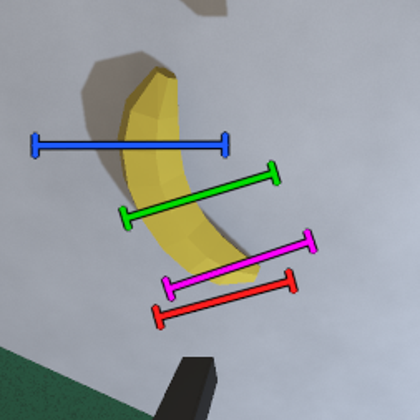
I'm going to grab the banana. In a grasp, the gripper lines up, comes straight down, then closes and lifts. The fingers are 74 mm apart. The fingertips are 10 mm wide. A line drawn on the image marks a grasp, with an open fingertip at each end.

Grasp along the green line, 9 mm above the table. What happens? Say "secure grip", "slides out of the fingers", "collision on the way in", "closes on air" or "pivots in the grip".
secure grip
